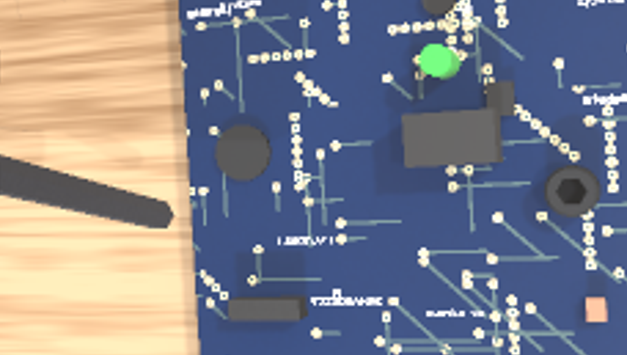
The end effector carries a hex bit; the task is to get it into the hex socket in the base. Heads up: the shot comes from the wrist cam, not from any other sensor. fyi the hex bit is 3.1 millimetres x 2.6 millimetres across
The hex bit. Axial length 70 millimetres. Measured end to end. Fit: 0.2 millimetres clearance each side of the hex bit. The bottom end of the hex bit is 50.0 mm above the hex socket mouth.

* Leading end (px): (160, 215)
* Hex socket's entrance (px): (571, 191)
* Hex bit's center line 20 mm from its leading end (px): (79, 195)
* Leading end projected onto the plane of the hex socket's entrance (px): (288, 196)
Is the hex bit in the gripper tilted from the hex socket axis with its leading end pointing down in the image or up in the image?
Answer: Down
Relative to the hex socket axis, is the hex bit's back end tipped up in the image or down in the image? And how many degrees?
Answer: Up, 8°
